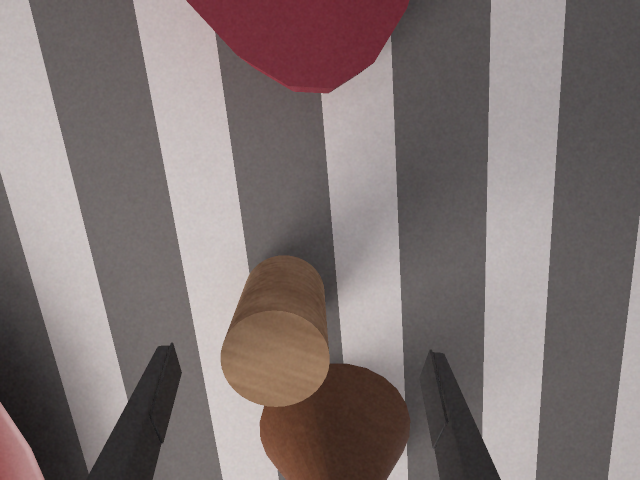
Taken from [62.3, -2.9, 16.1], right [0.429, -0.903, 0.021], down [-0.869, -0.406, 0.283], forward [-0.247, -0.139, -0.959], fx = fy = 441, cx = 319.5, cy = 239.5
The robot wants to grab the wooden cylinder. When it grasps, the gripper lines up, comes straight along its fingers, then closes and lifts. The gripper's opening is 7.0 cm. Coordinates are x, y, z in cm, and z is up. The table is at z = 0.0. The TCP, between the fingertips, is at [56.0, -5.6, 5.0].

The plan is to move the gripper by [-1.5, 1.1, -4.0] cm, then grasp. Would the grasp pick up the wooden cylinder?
Yes.

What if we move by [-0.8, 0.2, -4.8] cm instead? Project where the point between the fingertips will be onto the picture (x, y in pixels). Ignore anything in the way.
[290, 309]

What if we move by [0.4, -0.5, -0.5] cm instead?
[321, 346]

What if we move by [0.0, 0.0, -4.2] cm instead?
[304, 300]

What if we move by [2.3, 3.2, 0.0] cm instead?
[226, 245]

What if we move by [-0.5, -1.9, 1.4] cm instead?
[356, 430]

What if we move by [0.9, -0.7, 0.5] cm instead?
[340, 354]
